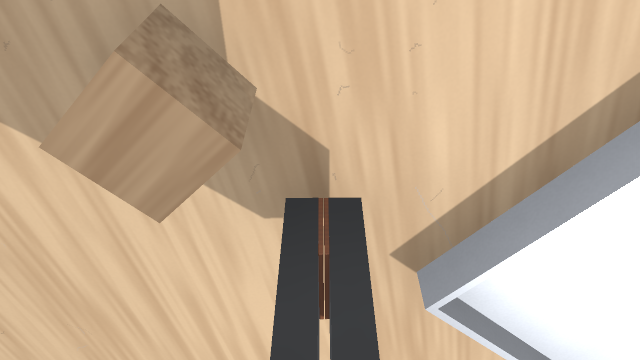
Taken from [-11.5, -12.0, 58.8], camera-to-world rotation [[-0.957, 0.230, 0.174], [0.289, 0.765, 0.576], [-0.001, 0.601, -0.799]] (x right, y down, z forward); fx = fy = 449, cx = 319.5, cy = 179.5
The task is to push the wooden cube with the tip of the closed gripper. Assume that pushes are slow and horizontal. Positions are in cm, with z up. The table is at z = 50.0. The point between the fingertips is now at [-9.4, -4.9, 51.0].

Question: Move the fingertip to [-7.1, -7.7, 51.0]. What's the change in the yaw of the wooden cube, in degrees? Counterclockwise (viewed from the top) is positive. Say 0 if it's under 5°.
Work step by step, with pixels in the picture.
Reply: The push goes from [323, 231] to [177, 161].
In the picture, it goes mostly left.
The center of mass is at [160, 114]. Projected to the push's height, it's at [163, 109].
The push's line passes below the center of mass.
Pushing left, below the center of mass, turns it clockwise.
Answer: -39

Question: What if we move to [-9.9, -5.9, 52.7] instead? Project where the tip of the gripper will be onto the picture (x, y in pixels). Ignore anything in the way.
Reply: [330, 249]
